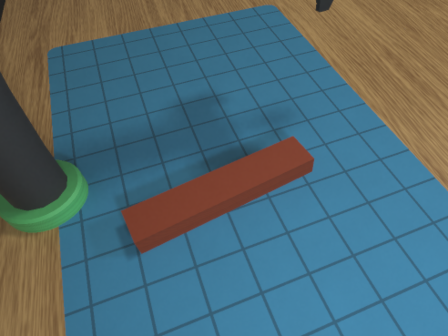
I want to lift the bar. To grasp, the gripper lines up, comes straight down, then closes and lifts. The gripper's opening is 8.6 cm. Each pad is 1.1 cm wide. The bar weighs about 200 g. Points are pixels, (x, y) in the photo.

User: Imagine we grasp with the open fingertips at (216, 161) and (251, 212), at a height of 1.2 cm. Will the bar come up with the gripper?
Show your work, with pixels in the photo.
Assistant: Way in: clear.
The fingers overlap it by 1.1 cm from their tips.
Width at the pads: 4.4 cm
Once gripped, the pads press on it head-on.
Weight: about 200 g
Center of mass: (224, 189), 1.2 cm horizontally from the middle of where it's gripped
The pads can hold that.
Answer: Yes.
